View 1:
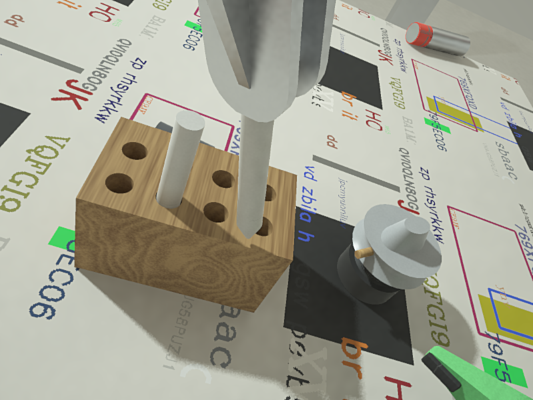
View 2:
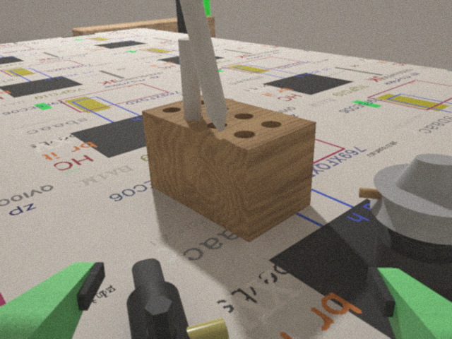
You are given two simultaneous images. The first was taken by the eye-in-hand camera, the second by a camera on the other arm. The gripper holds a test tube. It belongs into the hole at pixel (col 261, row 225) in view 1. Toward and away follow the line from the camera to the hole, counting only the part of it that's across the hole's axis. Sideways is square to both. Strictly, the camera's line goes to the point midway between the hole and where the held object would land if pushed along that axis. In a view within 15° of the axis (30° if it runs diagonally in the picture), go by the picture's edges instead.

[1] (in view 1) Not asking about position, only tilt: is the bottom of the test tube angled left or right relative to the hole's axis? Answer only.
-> Right
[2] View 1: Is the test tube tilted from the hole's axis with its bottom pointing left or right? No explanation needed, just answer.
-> Right
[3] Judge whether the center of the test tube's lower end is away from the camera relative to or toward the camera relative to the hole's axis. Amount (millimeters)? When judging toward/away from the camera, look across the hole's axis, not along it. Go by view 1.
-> 9.2 mm toward
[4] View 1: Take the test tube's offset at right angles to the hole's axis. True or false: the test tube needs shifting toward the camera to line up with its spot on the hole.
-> False
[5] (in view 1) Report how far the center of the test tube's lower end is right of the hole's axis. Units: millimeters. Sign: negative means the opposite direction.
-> -2.1
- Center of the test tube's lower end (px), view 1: (248, 236)
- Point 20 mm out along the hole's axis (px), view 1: (282, 189)
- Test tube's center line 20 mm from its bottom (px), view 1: (251, 195)
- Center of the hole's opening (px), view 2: (244, 134)
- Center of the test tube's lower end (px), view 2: (221, 130)
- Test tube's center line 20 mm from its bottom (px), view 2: (209, 80)
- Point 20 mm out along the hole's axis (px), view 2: (243, 85)
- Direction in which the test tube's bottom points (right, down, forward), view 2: [0.22, 0.94, 0.26]
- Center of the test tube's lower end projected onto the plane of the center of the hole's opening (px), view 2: (221, 137)
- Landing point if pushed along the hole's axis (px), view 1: (245, 240)
